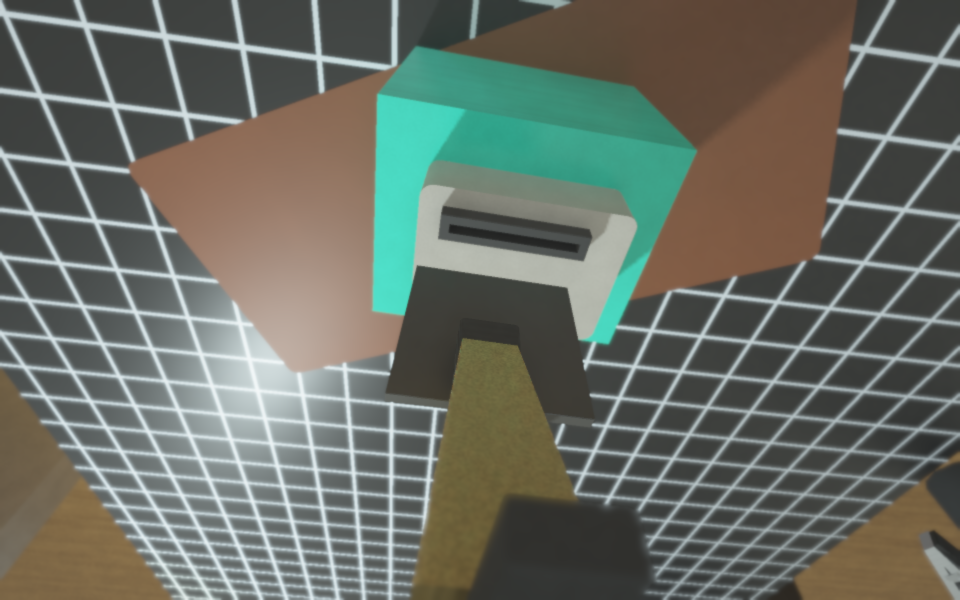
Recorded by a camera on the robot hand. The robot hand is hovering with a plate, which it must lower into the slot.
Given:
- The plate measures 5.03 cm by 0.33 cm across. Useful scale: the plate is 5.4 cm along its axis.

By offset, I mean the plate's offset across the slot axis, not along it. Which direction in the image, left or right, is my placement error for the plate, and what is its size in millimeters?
Left, 8.3 mm

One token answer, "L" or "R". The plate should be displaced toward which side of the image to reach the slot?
R

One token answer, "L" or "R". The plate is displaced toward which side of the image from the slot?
L

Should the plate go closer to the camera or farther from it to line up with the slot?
Farther

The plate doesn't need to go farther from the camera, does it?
Yes, it does.
